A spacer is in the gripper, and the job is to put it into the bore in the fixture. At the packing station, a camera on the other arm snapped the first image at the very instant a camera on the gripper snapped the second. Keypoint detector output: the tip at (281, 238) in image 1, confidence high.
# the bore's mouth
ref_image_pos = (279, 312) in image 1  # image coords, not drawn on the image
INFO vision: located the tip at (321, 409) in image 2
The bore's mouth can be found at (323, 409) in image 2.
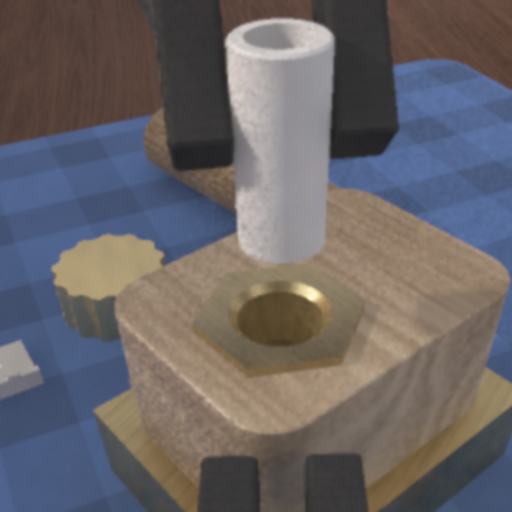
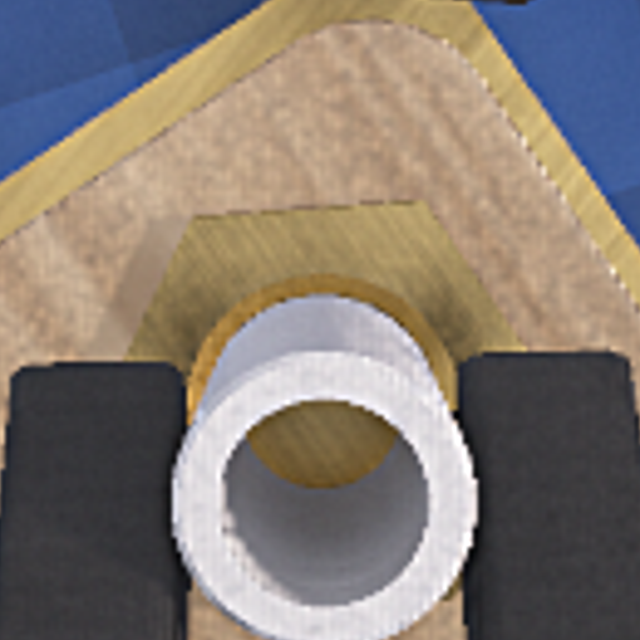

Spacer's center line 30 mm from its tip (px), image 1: (280, 45)
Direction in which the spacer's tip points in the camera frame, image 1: [0.01, 0.69, 0.72]
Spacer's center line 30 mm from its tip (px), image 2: (323, 498)
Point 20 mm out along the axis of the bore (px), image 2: (324, 455)
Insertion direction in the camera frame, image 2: [0.01, -0.03, 1.00]
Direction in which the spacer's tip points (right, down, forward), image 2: [0.01, -0.03, 1.00]
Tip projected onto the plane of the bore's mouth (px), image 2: (320, 374)
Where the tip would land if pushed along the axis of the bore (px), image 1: (282, 320)

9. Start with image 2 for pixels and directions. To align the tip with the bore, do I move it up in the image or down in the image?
Down

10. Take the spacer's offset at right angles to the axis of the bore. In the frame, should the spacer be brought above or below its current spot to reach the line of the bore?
Below
